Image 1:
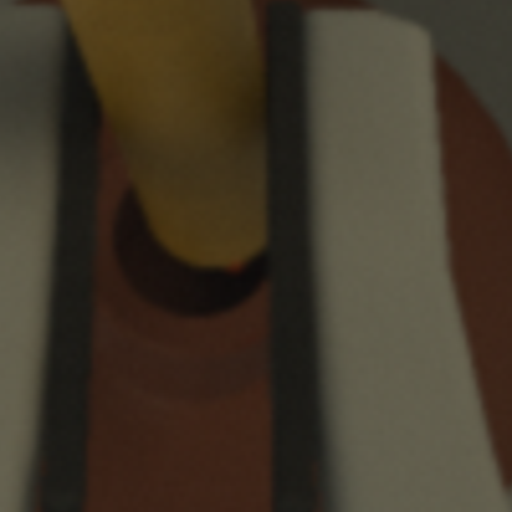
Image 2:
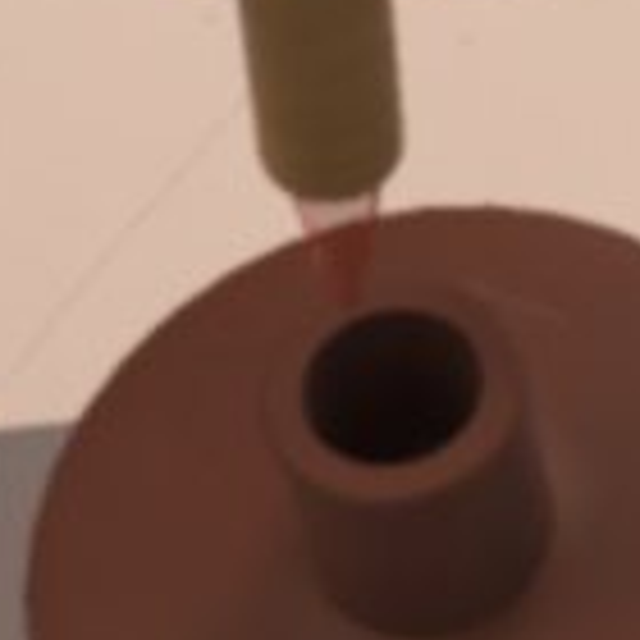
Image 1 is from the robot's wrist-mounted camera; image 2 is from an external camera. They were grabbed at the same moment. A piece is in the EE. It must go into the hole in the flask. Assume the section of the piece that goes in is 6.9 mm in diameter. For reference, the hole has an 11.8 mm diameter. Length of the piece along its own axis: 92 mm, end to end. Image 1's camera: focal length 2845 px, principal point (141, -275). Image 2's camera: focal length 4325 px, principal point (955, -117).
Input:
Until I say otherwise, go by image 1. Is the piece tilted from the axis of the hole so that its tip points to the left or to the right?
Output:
right
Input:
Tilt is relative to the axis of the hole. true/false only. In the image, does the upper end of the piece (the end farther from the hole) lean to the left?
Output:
true
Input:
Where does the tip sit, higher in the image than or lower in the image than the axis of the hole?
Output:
lower
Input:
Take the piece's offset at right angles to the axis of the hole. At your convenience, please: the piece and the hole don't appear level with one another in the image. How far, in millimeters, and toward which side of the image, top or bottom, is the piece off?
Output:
Toward the bottom, 3.0 mm
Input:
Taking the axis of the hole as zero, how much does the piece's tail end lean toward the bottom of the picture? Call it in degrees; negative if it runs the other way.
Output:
0
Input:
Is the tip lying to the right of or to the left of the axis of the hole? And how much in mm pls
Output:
right, 2.5 mm
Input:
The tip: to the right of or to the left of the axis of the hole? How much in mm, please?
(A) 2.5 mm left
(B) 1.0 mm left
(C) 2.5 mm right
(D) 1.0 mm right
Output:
C
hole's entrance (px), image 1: (195, 234)
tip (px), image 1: (233, 259)
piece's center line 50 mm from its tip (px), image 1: (173, 53)
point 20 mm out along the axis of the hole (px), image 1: (199, 163)
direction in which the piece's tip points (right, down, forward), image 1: [0.09, 0.39, 0.92]
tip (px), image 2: (348, 301)
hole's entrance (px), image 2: (392, 386)
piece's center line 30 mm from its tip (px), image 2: (318, 31)
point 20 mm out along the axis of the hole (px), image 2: (347, 218)
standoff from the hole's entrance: 5.4 mm
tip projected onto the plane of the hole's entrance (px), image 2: (360, 345)
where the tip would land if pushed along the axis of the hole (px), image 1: (231, 276)
